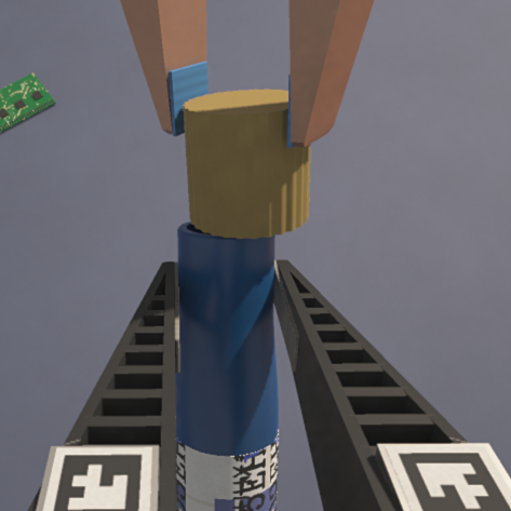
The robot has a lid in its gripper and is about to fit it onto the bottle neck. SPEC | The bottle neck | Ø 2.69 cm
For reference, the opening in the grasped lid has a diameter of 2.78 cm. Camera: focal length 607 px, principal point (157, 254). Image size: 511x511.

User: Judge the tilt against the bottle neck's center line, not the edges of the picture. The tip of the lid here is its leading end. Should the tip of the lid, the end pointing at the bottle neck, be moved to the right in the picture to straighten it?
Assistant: No
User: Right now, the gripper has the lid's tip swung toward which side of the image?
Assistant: Right
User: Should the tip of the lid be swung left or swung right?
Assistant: It should be swung left.
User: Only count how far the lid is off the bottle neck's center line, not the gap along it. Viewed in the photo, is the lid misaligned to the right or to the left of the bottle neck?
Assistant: Right
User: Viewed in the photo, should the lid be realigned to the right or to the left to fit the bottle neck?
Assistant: Left
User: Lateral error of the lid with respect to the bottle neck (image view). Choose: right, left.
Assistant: Right
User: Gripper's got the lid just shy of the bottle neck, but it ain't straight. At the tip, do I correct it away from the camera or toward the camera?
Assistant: Toward
